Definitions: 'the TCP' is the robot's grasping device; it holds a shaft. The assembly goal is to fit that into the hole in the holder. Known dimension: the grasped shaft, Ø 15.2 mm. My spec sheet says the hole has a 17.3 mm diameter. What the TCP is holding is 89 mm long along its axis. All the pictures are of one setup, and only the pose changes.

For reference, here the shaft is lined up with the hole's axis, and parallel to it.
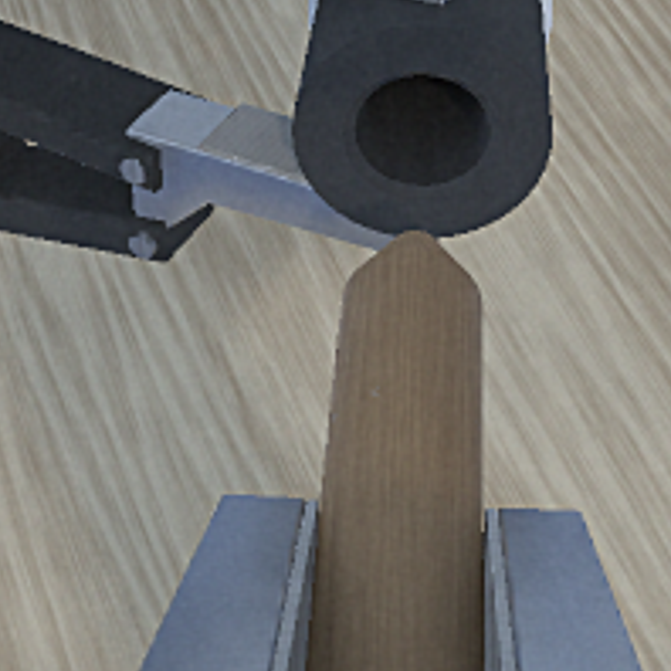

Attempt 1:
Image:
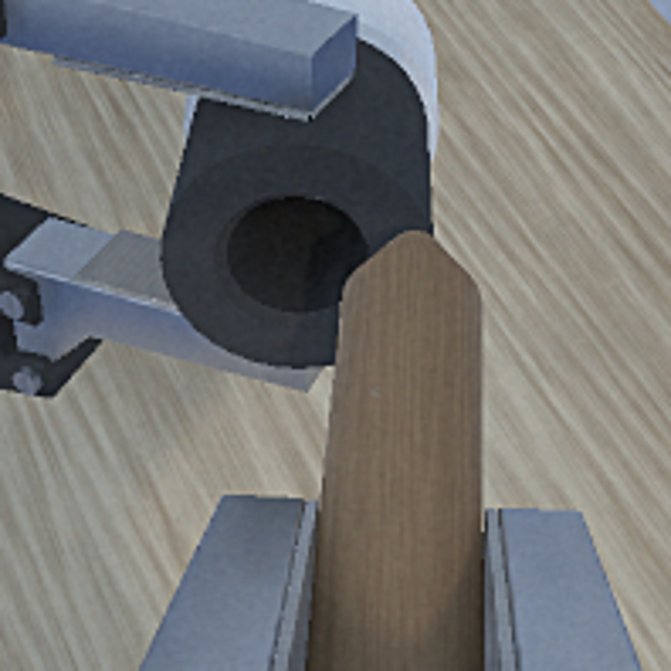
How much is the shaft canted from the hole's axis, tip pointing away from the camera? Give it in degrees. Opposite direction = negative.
-4.8
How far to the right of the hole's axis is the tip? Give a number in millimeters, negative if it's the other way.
+14
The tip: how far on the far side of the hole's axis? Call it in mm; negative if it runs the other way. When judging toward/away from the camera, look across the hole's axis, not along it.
-7
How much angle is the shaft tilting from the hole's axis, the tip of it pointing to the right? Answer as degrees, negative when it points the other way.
+2.8
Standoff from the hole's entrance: 6 mm
